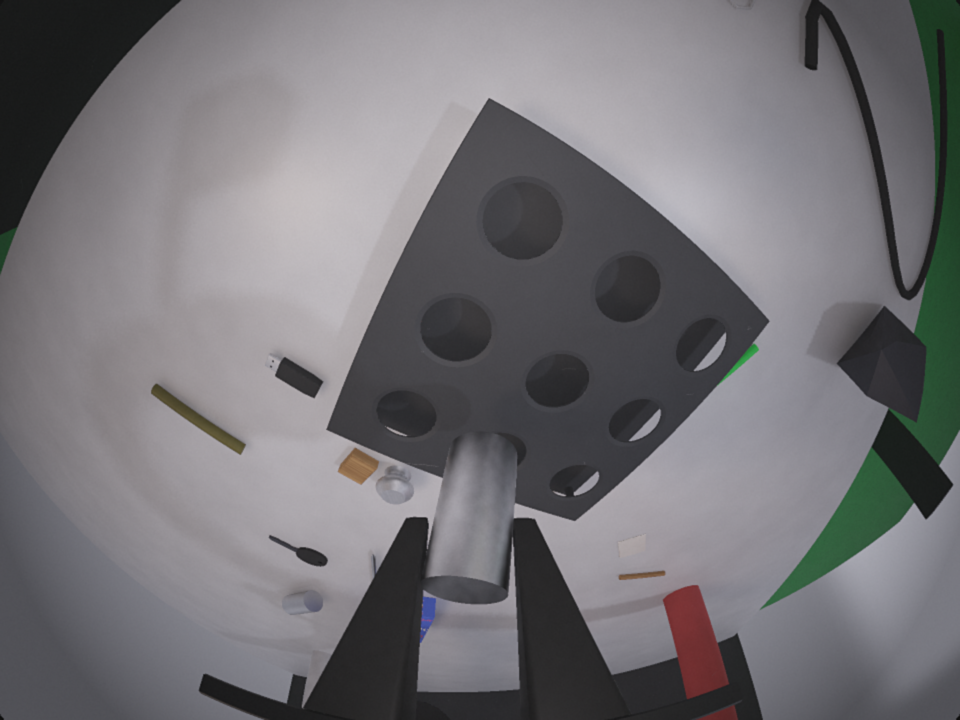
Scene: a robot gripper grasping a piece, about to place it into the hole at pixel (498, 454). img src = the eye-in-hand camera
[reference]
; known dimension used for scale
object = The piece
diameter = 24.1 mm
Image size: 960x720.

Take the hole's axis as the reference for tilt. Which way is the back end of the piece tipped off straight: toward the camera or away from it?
The back end is tipped away from the camera.

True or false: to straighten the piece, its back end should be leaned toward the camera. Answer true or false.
true

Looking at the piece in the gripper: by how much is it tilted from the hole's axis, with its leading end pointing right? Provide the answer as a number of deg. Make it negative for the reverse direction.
+6

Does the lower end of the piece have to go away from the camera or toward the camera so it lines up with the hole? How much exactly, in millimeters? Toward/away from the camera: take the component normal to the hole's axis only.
25.9 mm away
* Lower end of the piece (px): [483, 454]
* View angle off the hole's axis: 46°
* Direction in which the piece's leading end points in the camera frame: [0.11, -0.58, 0.81]
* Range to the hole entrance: 16.8 cm

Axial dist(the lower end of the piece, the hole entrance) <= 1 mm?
No
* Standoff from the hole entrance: 24.8 mm
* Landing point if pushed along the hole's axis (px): [482, 410]
